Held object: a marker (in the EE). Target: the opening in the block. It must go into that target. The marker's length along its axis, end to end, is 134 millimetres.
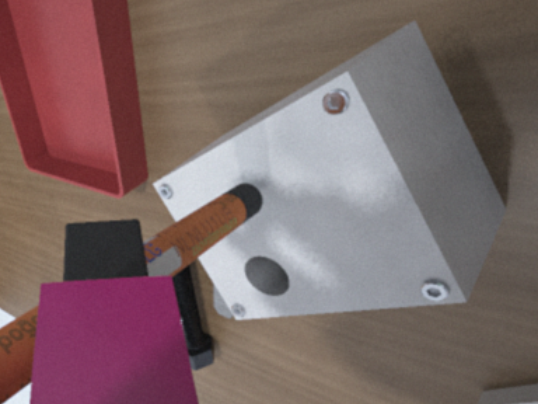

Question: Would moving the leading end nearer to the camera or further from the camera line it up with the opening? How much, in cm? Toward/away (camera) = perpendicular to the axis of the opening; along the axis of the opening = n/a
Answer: Further, 2.95 cm
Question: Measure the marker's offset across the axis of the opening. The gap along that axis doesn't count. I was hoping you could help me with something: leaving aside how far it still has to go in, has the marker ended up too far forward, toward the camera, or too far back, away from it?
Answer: forward
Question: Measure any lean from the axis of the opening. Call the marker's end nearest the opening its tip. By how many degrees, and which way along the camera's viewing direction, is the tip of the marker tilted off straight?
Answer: 11° away from the camera
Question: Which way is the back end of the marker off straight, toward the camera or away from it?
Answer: Toward the camera, by 11°.
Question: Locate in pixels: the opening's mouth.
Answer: [266, 276]
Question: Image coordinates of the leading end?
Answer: [247, 199]
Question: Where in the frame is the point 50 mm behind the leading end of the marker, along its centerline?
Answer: [163, 255]
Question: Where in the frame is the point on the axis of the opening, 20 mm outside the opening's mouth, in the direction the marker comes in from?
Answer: [239, 306]
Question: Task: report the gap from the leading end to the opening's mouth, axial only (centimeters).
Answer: 0.81 cm
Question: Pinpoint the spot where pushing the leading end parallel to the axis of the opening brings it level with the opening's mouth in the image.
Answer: [259, 188]
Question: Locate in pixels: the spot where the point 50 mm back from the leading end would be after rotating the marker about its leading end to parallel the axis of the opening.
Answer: [154, 281]
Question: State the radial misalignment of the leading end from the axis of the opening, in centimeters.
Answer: 3.81 cm
